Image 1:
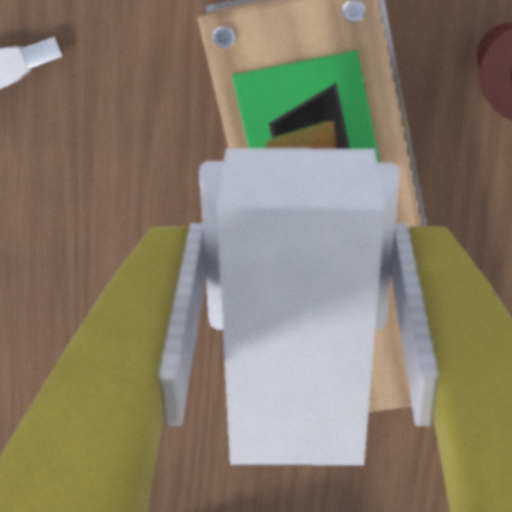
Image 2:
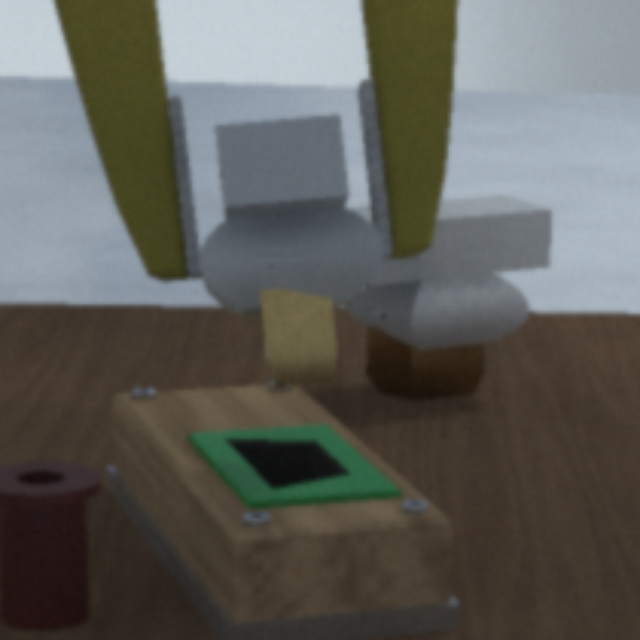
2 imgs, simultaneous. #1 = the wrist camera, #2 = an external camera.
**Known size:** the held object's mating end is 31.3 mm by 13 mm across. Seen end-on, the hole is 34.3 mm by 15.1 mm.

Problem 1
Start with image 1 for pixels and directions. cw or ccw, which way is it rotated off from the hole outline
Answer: cw

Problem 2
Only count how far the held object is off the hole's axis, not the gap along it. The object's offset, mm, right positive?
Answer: -3.2 mm

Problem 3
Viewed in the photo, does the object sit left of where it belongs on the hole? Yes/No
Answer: Yes

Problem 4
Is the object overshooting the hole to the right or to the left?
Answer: left

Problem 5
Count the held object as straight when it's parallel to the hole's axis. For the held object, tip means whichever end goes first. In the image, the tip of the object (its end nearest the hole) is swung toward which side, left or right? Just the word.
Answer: left

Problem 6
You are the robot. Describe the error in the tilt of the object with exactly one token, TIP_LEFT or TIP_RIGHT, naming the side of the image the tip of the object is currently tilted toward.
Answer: TIP_LEFT

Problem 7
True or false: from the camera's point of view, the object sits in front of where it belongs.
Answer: True

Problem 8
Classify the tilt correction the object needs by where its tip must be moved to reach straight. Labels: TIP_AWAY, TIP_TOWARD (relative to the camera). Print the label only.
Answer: TIP_AWAY

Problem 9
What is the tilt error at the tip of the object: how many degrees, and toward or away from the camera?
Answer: 14° toward the camera
